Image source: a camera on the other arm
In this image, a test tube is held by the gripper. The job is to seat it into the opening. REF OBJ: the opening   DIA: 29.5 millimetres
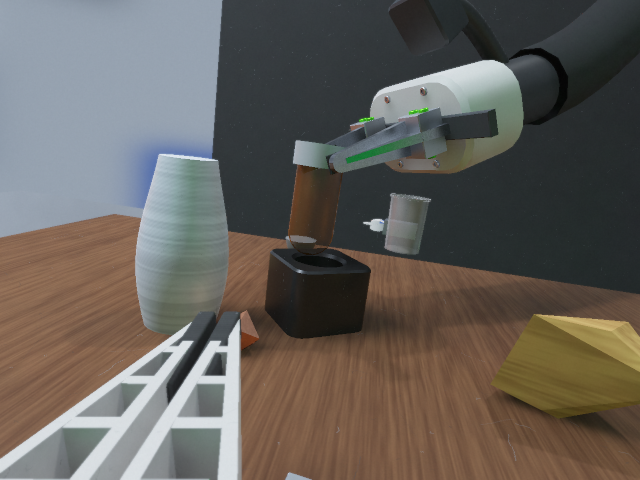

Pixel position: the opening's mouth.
(319, 259)

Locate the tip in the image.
(307, 254)

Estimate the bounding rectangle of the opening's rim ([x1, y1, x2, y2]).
[295, 252, 343, 266]

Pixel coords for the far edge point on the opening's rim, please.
(319, 253)

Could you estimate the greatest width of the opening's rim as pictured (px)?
49 px

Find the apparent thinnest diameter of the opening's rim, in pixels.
12 px

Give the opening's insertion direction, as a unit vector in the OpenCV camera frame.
[-0.12, 0.97, 0.21]

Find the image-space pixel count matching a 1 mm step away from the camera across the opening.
0.4

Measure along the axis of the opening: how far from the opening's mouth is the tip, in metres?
0.0024 m

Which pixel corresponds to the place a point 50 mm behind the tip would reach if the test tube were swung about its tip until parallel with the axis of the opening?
(317, 169)

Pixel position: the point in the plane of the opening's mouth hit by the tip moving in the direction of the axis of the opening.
(307, 257)

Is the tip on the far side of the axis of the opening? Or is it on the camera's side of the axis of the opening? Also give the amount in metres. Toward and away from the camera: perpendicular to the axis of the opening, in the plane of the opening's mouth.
Can't tell exactly from this view: somewhere between 0.0040 m to the camera's side and 0.0060 m to the far side. I'd look again from closer, or from another side.

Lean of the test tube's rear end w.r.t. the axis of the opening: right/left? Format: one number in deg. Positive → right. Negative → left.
1

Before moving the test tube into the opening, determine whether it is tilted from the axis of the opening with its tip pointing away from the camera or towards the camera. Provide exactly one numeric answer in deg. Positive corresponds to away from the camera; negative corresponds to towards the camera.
-1

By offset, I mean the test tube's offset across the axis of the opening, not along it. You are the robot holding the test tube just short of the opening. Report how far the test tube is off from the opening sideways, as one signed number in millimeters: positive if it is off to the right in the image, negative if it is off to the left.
-7.3 mm
